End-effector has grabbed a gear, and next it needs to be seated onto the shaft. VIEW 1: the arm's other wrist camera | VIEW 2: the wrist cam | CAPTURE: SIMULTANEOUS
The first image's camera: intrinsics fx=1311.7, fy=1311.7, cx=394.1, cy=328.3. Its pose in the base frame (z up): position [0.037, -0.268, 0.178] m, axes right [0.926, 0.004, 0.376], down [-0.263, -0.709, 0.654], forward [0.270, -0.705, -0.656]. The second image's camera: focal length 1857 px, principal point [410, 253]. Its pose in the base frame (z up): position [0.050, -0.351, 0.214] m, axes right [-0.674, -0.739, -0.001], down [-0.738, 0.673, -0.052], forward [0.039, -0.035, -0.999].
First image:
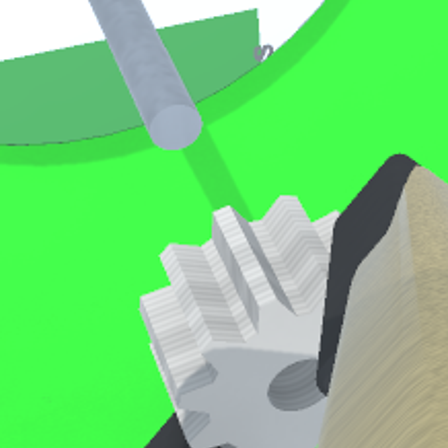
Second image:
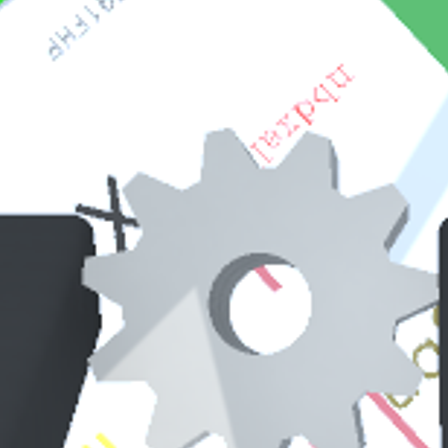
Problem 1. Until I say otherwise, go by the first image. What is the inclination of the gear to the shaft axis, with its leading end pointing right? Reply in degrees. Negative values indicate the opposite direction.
0
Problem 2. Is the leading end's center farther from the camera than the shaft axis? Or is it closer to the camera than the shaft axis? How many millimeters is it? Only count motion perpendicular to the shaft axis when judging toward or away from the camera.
0.2 mm closer
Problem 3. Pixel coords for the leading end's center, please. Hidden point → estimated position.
[255, 291]
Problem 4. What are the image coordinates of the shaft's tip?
[175, 127]
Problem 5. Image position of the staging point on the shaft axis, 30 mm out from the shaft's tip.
[270, 324]
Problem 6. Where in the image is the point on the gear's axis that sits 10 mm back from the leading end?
[293, 368]
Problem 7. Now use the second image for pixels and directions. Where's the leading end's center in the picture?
[275, 309]
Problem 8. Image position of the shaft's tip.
[301, 315]
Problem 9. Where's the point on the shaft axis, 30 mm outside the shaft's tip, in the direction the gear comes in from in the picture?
[272, 306]
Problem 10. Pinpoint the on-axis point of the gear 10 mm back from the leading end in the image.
[262, 304]
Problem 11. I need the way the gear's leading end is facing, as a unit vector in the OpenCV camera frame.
[0.00, 0.06, 1.00]
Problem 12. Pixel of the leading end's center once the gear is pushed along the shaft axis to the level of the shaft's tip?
[300, 317]
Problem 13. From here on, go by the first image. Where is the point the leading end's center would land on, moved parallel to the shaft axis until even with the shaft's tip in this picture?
[175, 126]
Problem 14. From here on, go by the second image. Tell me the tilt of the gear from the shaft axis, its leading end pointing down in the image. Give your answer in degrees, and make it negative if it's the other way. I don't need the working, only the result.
0
